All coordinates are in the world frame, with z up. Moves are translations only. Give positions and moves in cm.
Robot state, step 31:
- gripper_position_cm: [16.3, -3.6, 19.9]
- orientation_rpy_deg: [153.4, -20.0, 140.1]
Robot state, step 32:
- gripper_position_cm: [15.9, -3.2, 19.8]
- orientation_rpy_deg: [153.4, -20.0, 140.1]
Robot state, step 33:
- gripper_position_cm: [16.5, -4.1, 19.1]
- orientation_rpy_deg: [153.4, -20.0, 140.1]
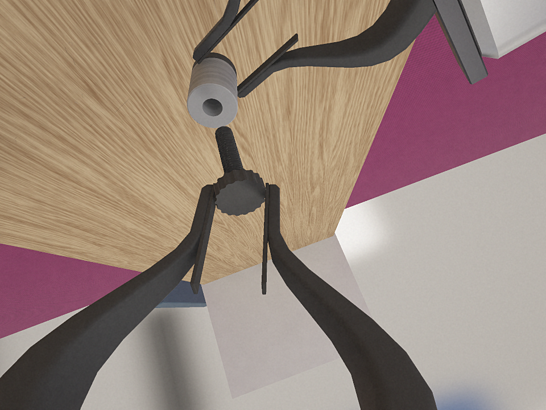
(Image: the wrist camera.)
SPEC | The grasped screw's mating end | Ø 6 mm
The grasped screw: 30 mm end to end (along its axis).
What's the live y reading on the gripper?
-4.1
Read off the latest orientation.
[153.4, -20.0, 140.1]
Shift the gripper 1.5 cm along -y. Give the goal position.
[16.5, -5.6, 19.1]
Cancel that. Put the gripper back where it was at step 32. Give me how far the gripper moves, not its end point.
[-0.6, 0.9, 0.7]
